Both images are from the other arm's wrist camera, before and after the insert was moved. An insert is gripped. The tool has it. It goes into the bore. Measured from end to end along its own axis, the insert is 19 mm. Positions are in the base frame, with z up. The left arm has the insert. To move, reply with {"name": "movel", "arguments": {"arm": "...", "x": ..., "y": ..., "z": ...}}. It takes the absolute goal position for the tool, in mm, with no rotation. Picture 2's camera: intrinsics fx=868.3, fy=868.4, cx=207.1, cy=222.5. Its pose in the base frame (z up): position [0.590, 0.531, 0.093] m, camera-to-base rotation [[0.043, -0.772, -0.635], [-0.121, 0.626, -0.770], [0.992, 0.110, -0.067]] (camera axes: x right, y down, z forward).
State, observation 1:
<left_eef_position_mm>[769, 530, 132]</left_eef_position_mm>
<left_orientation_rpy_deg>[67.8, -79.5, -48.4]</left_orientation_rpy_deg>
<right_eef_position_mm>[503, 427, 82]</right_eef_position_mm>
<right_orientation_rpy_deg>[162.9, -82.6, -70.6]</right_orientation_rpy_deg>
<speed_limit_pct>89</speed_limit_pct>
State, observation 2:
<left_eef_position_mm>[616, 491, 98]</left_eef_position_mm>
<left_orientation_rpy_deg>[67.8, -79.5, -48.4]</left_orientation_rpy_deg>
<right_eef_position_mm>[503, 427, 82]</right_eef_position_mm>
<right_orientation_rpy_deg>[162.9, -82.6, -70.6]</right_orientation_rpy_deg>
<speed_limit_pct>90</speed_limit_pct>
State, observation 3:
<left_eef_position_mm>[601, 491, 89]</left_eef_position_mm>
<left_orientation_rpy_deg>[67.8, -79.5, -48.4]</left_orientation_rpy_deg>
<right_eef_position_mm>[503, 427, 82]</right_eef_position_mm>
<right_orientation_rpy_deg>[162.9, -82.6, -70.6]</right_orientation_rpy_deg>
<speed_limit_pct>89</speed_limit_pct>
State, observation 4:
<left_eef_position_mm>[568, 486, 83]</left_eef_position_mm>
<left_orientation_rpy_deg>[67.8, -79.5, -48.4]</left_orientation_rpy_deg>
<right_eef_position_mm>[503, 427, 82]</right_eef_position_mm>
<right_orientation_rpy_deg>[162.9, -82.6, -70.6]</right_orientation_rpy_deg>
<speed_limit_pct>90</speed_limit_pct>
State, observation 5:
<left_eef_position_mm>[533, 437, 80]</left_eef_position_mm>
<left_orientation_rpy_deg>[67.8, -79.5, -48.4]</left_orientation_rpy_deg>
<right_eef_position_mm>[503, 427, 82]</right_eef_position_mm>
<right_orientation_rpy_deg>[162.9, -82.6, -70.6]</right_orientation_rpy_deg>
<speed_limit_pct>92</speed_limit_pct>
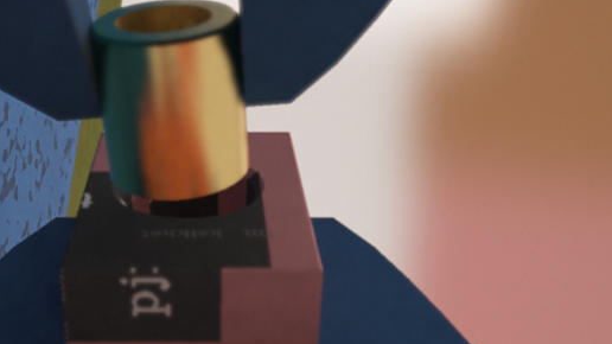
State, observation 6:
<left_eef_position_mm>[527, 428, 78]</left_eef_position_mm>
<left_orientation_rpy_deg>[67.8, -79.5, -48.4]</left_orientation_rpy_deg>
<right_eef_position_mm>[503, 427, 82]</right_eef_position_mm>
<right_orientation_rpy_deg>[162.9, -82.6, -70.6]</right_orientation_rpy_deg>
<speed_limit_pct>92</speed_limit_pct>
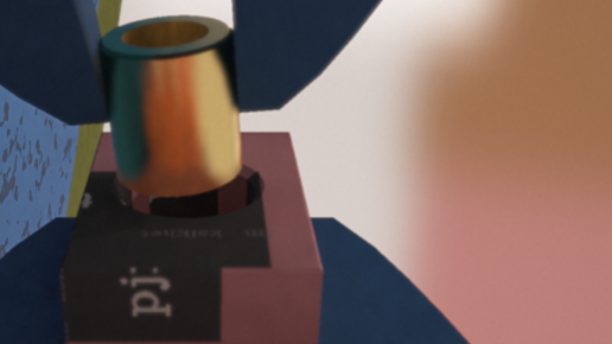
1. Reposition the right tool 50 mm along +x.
{"name": "movel", "arguments": {"arm": "right", "x": 553, "y": 427, "z": 82}}
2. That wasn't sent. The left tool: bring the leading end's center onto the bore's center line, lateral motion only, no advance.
{"name": "movel", "arguments": {"arm": "left", "x": 527, "y": 426, "z": 79}}
